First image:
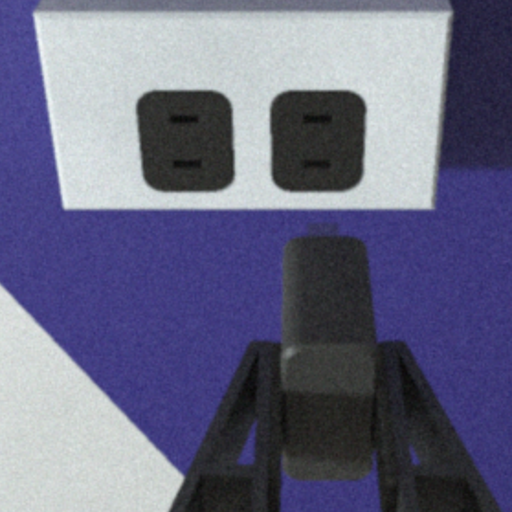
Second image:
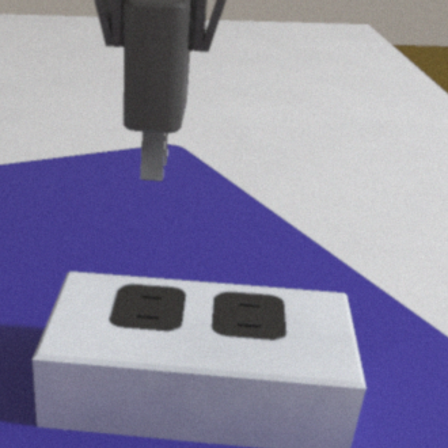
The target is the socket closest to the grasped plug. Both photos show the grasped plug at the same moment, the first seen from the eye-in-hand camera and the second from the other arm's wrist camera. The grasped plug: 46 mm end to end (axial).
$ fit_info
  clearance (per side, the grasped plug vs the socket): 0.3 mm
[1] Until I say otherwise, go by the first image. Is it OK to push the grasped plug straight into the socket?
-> Yes. It's lined up and straight, so slide it straight in.
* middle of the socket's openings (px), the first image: [317, 142]
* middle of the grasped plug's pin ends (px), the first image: [322, 250]
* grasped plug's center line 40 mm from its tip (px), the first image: [327, 391]
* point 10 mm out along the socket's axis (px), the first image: [318, 163]
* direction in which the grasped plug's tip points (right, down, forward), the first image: [0.00, -0.51, 0.86]
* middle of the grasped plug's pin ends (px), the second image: [153, 172]
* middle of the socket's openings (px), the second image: [148, 306]
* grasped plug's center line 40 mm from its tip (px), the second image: [160, 19]
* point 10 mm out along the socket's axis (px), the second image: [149, 278]
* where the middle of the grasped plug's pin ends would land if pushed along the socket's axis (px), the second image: [148, 306]
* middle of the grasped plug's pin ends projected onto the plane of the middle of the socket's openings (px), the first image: [317, 142]
